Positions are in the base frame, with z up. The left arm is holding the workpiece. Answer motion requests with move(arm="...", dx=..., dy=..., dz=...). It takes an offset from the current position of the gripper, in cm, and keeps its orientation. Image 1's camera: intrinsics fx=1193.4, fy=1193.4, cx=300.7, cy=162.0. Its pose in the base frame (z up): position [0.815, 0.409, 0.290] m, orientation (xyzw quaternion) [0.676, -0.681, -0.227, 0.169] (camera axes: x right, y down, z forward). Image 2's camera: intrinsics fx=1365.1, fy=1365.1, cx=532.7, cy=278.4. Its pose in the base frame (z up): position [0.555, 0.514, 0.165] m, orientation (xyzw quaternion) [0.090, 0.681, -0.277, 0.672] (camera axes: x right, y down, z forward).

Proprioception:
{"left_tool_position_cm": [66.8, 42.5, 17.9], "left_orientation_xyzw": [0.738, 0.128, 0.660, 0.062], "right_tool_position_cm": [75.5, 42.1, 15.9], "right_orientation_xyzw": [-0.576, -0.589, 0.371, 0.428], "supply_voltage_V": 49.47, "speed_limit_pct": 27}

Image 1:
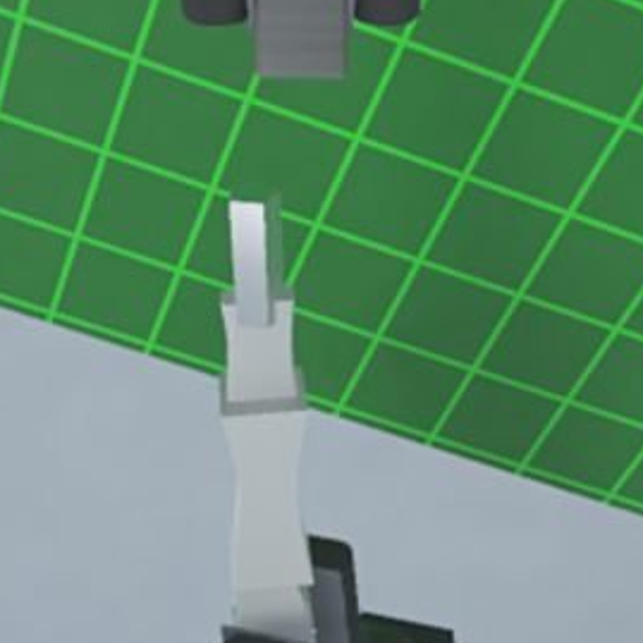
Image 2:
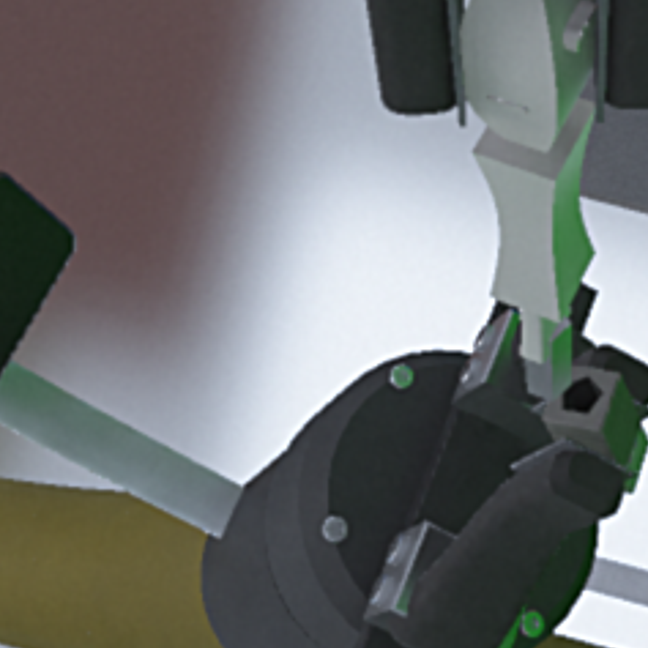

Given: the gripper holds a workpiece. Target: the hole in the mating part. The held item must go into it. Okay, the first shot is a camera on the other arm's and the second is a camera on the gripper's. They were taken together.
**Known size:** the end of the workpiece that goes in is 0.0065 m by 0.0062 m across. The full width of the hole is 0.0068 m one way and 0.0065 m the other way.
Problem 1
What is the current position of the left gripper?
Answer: [66.8, 42.5, 17.9]
